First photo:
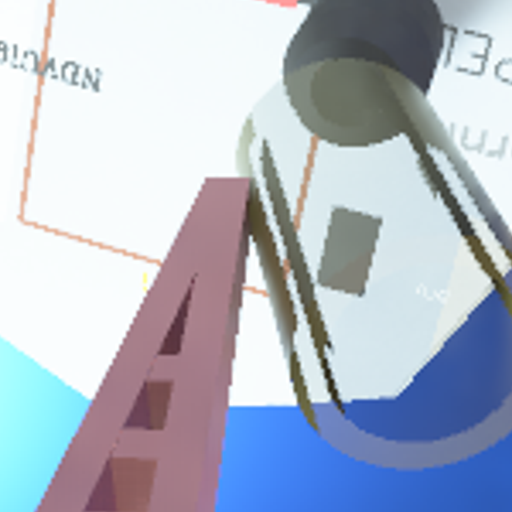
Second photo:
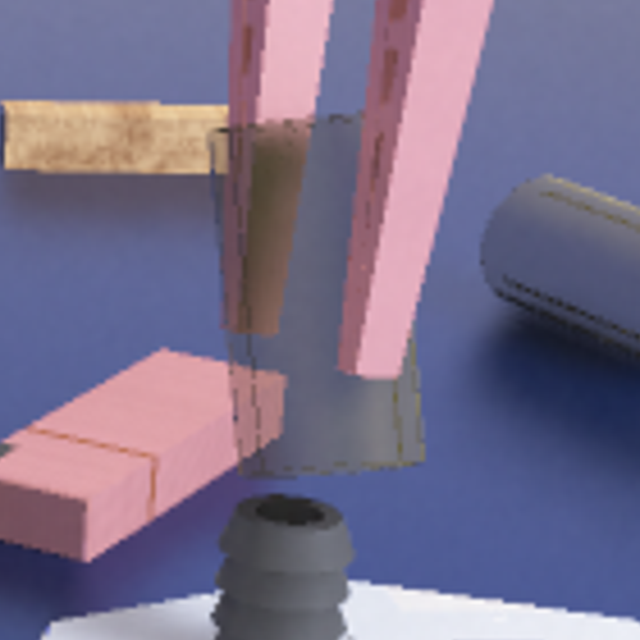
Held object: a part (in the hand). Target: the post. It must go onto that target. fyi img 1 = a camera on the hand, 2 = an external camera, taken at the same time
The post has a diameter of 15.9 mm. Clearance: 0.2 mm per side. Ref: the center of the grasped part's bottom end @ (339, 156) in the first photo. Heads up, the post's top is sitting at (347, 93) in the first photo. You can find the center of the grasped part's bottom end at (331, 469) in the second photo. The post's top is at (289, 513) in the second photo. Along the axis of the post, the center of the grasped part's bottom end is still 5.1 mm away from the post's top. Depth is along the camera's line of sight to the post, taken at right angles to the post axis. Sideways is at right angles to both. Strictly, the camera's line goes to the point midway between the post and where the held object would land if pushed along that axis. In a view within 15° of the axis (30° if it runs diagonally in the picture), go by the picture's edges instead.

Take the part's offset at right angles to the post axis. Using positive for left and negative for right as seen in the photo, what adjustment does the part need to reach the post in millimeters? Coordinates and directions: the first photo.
+1.9 mm
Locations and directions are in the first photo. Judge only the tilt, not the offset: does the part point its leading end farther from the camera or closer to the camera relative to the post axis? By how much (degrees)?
Farther, 9 deg
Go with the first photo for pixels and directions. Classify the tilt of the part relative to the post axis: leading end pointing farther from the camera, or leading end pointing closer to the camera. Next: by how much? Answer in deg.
Farther, 9 deg
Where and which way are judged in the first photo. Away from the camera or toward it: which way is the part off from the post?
away
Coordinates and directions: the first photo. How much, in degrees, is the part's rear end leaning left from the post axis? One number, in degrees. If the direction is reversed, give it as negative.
-17
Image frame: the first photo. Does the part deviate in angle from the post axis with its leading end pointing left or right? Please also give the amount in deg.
Left, 17 deg
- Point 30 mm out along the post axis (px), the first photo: (288, 219)
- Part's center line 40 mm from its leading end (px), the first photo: (423, 348)
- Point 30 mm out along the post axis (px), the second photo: (312, 271)
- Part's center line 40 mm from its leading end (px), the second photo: (300, 133)
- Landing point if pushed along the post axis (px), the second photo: (327, 509)
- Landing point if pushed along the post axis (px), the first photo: (348, 136)
